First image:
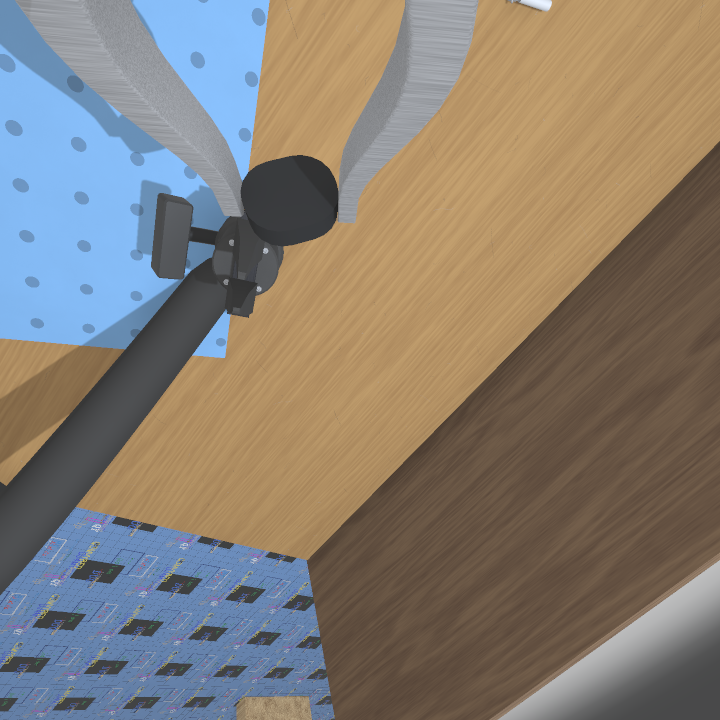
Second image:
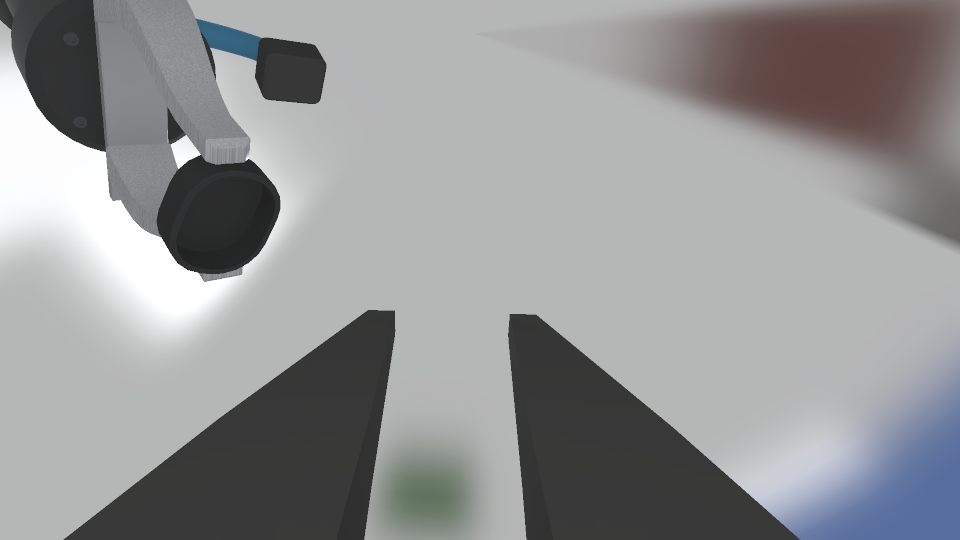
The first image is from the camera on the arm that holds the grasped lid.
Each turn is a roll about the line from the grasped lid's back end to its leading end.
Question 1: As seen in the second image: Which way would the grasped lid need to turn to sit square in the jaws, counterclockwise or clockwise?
counterclockwise

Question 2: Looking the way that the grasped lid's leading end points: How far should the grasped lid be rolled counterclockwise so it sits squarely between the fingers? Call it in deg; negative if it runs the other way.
-20
